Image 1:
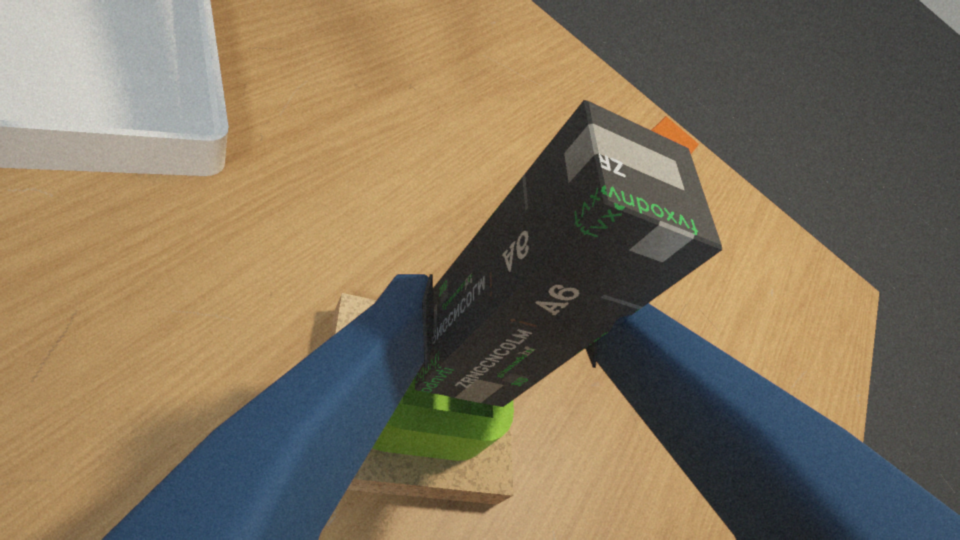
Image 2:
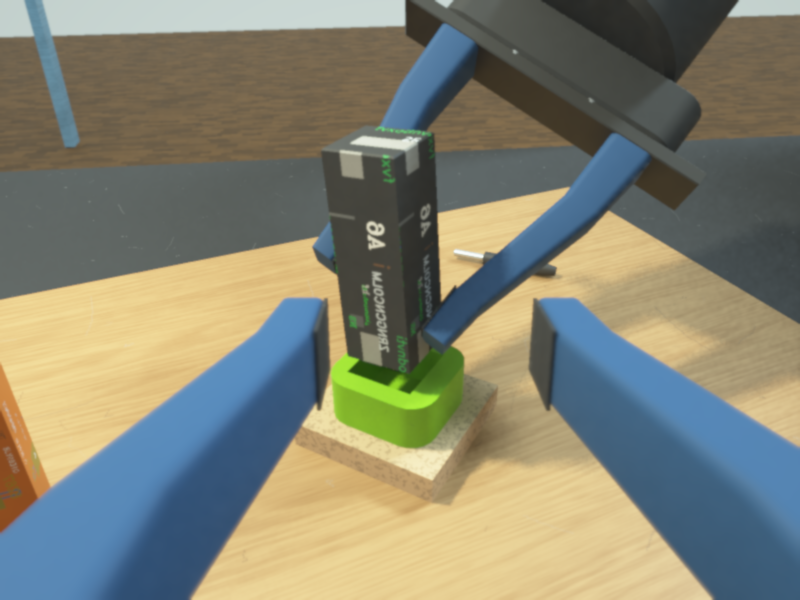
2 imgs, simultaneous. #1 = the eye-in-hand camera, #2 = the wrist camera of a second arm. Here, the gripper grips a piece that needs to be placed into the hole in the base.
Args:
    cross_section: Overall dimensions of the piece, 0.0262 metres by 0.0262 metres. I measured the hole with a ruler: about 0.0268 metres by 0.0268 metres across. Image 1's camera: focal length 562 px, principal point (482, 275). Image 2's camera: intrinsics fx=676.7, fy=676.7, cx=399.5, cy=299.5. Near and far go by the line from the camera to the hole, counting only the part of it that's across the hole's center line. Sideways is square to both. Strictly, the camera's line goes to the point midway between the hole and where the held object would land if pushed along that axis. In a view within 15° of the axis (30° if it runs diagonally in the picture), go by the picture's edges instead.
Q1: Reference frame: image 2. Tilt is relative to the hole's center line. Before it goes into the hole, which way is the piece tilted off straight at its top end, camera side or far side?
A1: Far side
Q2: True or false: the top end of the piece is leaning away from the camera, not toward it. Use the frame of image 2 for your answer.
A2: True
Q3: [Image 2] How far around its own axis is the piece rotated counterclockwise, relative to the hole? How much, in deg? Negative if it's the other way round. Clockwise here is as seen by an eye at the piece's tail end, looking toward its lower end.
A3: 0
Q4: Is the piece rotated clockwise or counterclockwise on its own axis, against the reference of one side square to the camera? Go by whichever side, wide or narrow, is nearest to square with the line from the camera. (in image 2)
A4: clockwise
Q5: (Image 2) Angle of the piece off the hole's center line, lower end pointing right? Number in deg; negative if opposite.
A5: 4
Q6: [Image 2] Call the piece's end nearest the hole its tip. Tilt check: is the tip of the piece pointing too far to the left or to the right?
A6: right
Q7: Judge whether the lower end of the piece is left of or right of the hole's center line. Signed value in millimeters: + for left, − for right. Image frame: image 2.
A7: 0
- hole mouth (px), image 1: (450, 367)
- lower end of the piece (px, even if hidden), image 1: (459, 355)
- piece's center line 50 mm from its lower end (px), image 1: (561, 258)
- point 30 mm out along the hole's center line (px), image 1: (493, 317)
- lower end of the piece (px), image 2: (396, 347)
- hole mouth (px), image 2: (396, 363)
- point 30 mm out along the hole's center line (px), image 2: (395, 296)
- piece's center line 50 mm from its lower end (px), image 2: (385, 224)
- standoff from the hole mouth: 8 mm
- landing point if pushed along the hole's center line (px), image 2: (396, 363)
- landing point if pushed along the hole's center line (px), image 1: (450, 367)
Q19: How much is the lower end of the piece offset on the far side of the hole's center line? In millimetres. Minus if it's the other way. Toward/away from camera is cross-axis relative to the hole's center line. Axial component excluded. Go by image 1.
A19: 0
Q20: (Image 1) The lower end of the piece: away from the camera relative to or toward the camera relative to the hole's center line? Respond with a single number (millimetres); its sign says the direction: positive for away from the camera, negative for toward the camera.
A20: 0
